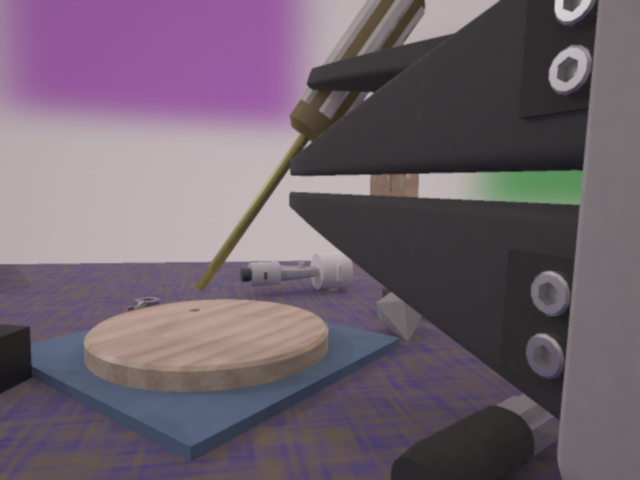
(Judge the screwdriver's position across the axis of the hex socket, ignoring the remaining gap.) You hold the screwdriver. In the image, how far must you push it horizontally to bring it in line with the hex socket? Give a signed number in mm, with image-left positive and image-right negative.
+1.8 mm

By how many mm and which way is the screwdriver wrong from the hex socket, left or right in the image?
1.8 mm right

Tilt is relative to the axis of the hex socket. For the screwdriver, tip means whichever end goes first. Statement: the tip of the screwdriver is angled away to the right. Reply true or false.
false

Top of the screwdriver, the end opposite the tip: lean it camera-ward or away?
Away

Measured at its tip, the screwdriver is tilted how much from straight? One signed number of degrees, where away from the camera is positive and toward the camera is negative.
+11°

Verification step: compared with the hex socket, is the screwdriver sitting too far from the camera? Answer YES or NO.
NO
